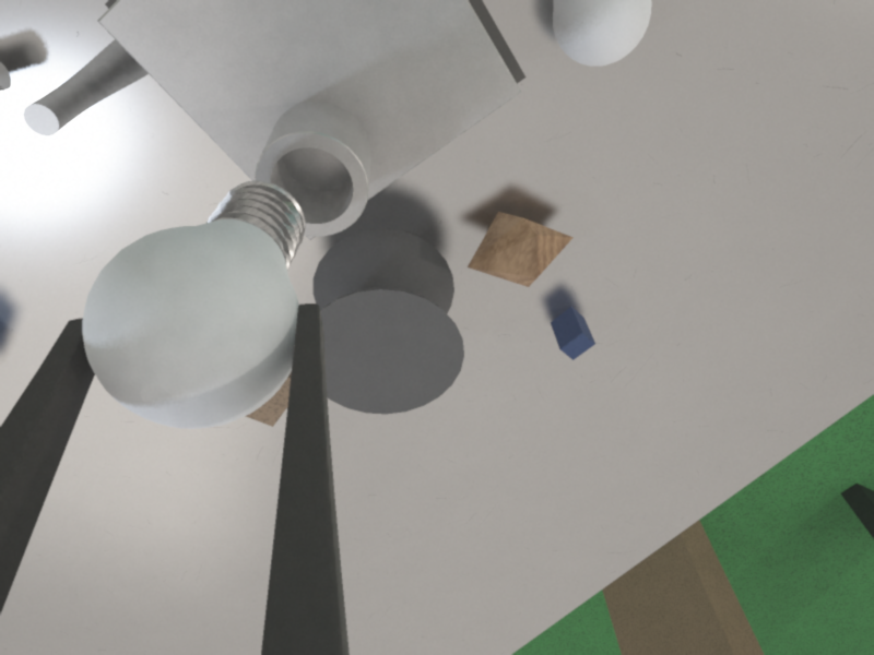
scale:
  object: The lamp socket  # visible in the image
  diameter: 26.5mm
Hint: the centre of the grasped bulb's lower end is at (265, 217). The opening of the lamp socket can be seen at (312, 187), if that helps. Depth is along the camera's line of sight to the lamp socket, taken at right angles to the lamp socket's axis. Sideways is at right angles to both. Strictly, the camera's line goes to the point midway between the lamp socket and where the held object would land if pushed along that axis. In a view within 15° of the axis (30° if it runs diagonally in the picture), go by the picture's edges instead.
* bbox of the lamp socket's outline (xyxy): [270, 147, 353, 224]
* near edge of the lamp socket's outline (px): (324, 150)
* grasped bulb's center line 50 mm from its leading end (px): (207, 313)
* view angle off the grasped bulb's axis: 33 deg
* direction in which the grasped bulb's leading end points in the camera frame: [0.05, -0.62, 0.78]
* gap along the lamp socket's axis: 12.7 mm
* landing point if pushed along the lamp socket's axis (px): (272, 199)
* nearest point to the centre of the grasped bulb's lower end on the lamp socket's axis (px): (307, 204)
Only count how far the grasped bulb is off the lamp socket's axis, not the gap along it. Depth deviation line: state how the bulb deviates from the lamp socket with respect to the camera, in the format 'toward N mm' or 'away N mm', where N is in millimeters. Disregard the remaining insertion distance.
away 8.9 mm
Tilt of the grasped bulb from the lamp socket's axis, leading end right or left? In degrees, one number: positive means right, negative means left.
+6
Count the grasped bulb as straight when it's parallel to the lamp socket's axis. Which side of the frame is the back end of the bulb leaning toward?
Left
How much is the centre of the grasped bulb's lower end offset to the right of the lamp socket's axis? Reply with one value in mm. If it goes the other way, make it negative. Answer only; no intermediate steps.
-10.8
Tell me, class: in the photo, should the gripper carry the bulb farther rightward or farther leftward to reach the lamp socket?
It should carry it farther rightward.
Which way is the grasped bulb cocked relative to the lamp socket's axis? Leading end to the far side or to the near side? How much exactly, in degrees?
near side, 3 deg
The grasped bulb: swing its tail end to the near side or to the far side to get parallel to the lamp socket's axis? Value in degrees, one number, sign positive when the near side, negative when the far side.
+3
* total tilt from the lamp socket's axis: 7 deg
